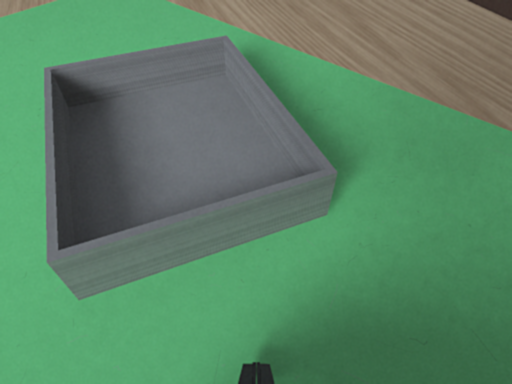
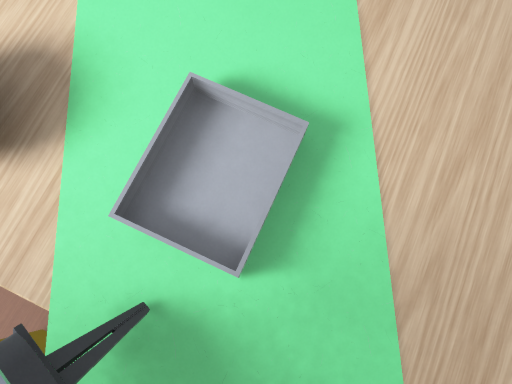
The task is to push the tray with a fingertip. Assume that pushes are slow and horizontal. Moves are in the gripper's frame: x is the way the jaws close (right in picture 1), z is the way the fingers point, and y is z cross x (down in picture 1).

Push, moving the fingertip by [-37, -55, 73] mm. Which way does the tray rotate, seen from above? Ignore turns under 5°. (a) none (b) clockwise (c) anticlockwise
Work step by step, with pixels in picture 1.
The push goes from [256, 371] to [189, 188].
In picture 1, it goes mostly up.
The center of mass is at [173, 142]. Projected to the push's height, it's at [174, 149].
The push's line passes through the center of mass.
Pushing up, through the center of mass, slides it with almost no turn.
Answer: a

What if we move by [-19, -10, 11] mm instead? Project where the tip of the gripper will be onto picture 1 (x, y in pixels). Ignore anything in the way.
[207, 328]
